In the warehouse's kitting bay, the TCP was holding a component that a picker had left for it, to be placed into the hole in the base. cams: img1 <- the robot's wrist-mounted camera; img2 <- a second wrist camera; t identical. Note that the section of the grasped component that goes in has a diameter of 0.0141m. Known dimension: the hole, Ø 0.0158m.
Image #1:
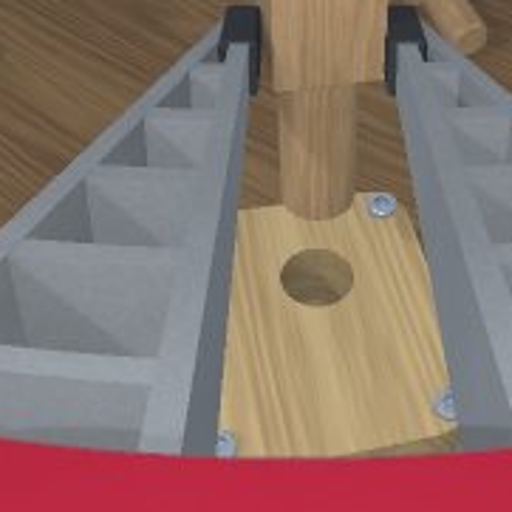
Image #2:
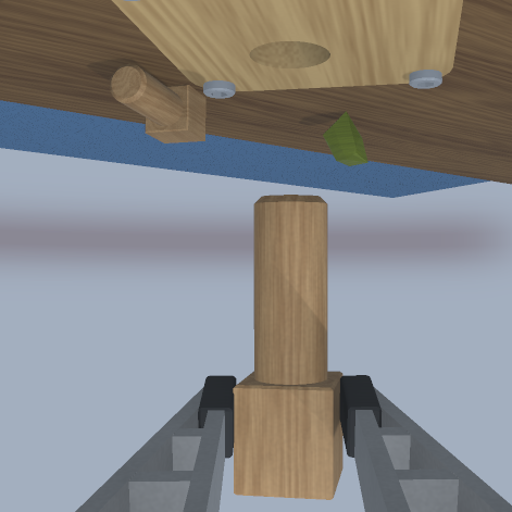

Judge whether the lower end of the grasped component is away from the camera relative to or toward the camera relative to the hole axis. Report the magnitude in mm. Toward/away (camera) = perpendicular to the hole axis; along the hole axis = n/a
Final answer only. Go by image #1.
toward, 1 mm

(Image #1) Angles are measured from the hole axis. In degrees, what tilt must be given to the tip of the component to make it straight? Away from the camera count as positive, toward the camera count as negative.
+5°

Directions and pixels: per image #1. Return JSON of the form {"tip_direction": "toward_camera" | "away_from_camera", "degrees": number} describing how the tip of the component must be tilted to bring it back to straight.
{"tip_direction": "away_from_camera", "degrees": 5}
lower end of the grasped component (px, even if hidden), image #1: (317, 199)
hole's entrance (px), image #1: (317, 277)
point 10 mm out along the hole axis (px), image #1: (317, 250)
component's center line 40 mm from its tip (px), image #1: (318, 30)
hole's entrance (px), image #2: (289, 55)
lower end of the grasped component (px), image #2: (290, 196)
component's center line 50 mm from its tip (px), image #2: (291, 457)
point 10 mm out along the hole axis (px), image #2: (290, 105)
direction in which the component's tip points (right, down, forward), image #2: [0.00, -1.00, -0.01]
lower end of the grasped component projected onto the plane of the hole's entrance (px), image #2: (290, 54)
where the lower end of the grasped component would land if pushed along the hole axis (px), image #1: (316, 279)

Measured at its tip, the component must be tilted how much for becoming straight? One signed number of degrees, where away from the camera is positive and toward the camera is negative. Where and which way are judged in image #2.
+5°

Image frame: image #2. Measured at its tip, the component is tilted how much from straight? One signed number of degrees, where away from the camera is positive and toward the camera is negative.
-5°
